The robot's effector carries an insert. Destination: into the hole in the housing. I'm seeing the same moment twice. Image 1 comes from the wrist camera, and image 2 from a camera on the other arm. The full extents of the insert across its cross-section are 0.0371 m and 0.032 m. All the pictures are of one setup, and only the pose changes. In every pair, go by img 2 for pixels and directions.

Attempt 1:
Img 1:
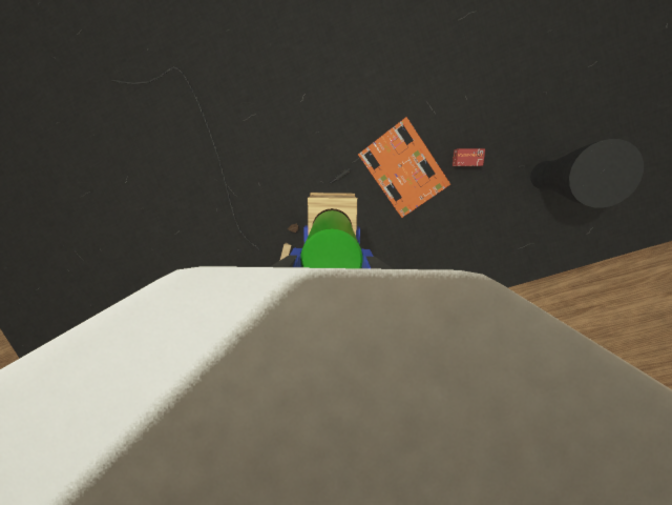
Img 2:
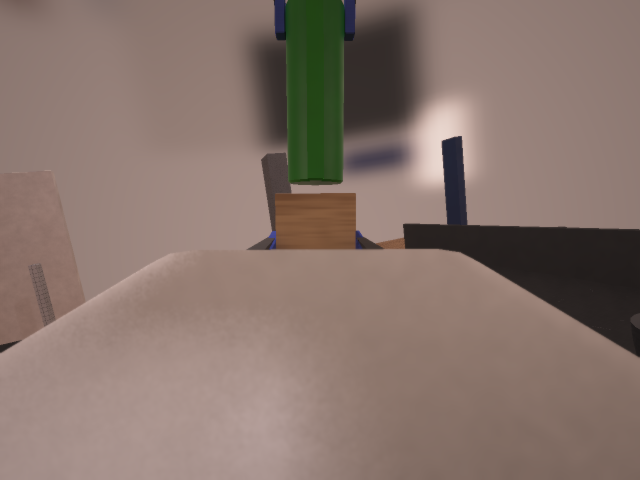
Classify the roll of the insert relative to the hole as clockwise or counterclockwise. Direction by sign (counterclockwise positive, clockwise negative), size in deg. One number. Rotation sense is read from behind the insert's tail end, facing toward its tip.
0

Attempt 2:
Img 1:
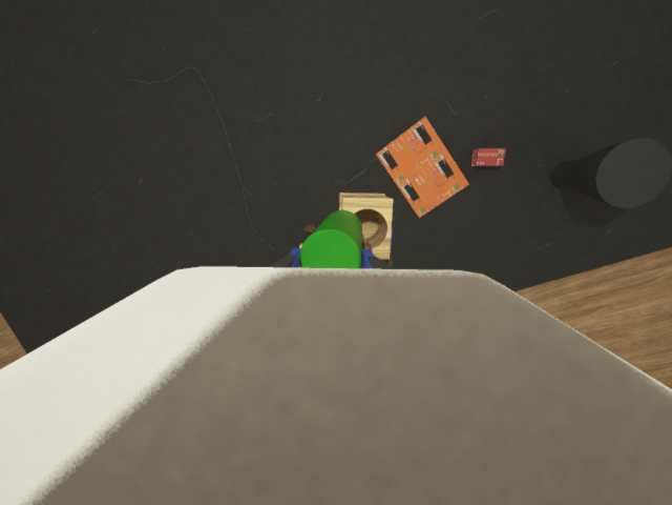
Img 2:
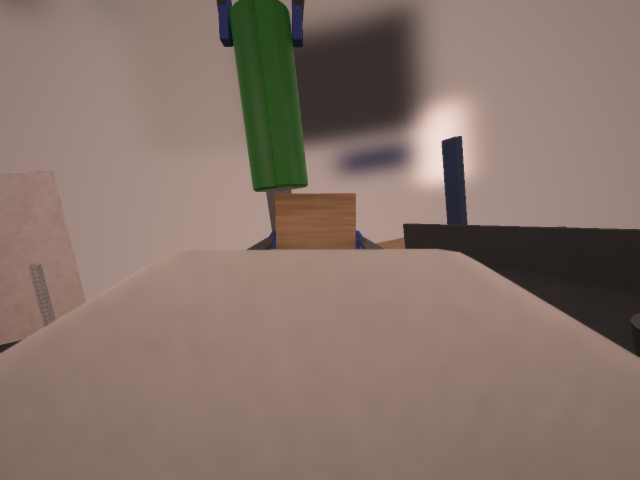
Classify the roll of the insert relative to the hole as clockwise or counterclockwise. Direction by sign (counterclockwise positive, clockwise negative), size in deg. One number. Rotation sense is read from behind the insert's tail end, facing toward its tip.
13

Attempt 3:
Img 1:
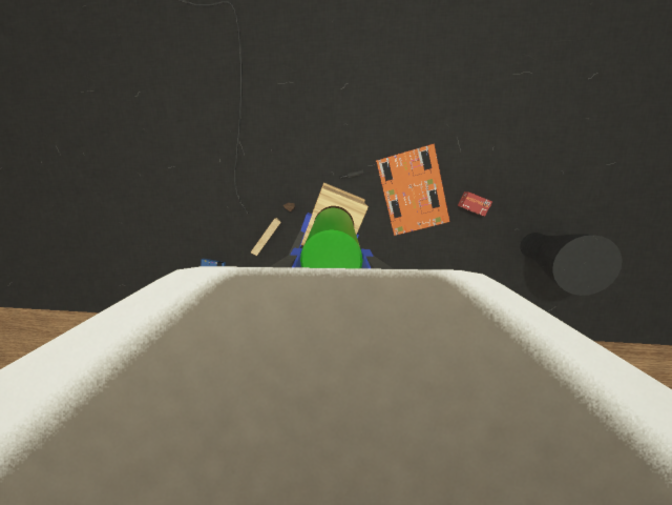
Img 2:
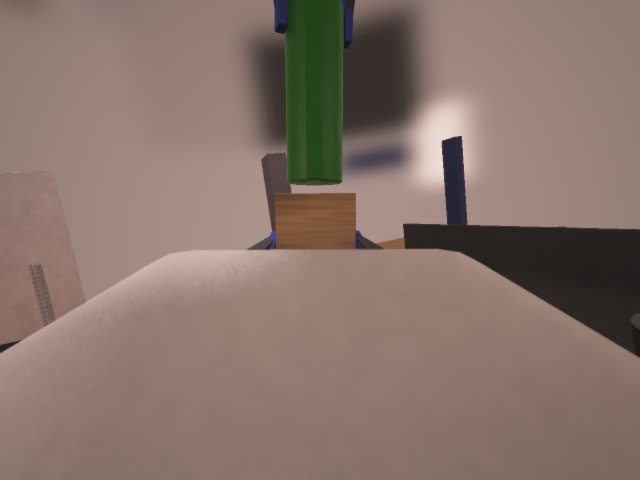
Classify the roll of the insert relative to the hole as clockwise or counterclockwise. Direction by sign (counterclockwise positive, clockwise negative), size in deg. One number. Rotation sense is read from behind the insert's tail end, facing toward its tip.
0

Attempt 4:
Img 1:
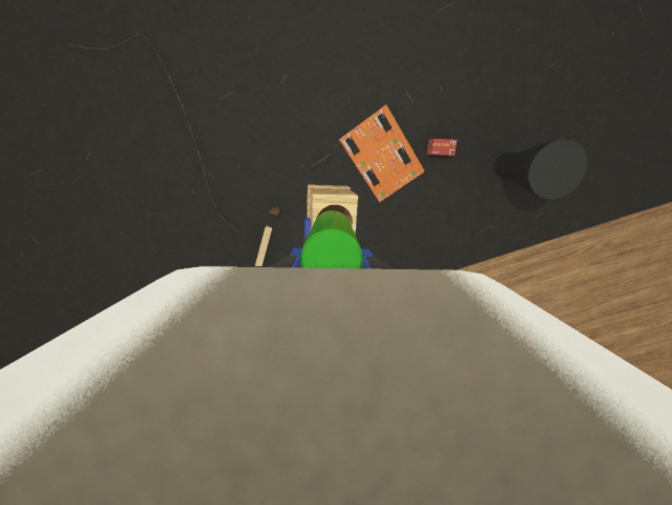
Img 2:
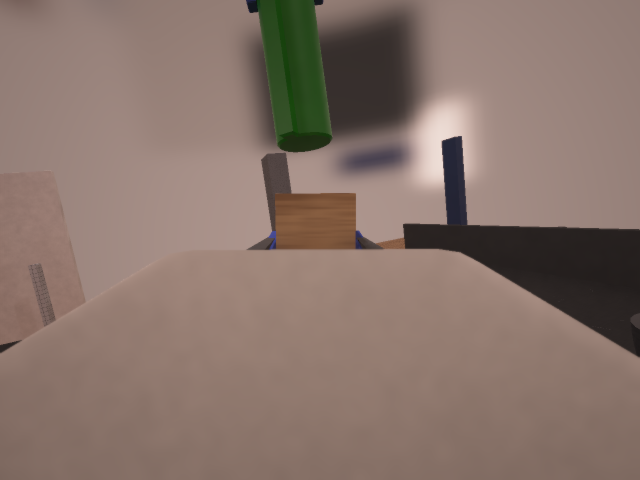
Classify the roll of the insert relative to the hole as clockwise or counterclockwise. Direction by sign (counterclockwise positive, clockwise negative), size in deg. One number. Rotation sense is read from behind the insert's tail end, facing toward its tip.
-25
